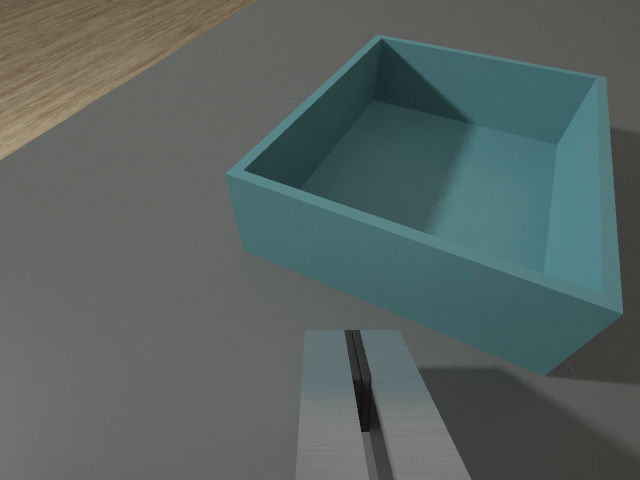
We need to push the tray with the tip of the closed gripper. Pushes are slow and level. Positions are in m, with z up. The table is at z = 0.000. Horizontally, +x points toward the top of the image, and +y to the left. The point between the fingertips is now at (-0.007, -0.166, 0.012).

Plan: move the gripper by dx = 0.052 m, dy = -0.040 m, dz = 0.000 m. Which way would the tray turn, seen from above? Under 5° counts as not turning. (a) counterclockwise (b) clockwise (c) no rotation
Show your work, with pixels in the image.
The push goes from (351, 352) to (449, 221).
In the image, it goes mostly up.
The center of mass is at (433, 169).
The push's line passes right of the center of mass.
Pushing up, right of the center of mass, turns it counterclockwise.
Answer: a
